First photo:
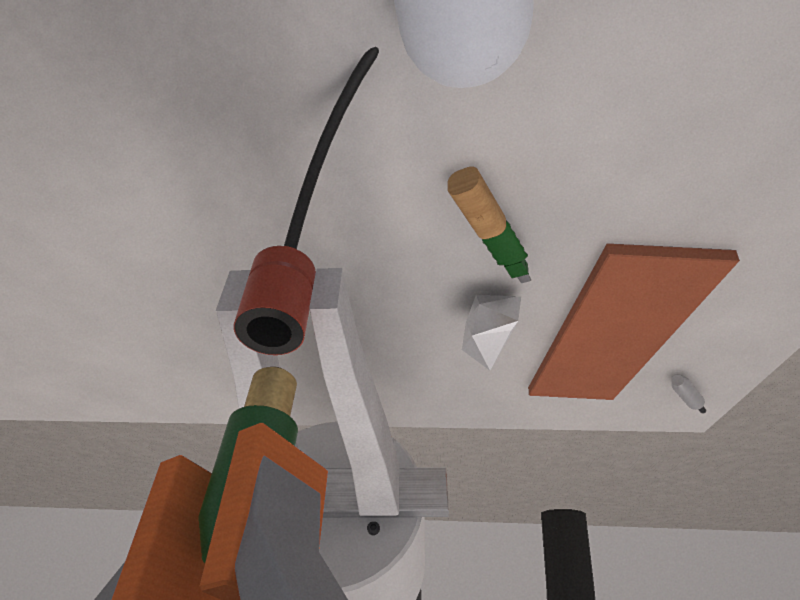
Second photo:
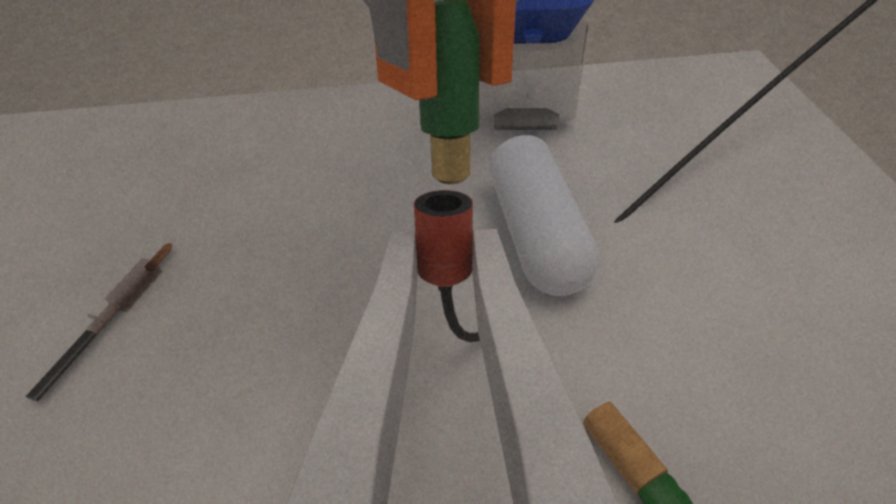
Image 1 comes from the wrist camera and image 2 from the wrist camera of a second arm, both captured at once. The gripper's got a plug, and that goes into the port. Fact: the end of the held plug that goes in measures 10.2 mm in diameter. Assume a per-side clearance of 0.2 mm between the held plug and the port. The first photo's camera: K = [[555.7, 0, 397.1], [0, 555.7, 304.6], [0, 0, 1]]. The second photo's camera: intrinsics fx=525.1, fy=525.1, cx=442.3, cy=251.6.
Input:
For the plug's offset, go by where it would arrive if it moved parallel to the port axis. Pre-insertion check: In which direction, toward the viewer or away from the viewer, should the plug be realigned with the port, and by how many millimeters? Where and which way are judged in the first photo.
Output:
Toward the viewer, 4 mm
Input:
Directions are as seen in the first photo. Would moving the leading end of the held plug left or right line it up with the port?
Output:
left
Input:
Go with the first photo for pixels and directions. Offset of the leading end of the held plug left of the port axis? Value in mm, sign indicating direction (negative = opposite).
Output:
-4
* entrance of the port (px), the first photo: (269, 332)
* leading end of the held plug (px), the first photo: (276, 376)
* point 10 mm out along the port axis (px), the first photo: (261, 364)
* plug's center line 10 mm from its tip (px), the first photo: (267, 411)
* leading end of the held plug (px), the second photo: (451, 179)
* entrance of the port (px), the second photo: (443, 203)
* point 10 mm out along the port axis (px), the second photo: (442, 170)
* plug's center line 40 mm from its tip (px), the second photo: (446, 13)
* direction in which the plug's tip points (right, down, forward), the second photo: [0.04, 0.86, 0.50]
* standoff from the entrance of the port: 10 mm
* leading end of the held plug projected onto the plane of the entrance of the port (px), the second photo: (451, 211)
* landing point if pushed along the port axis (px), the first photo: (282, 346)
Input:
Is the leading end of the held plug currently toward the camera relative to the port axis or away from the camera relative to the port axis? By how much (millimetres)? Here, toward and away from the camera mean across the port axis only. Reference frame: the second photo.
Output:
toward, 5 mm
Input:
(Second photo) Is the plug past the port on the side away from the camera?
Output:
No
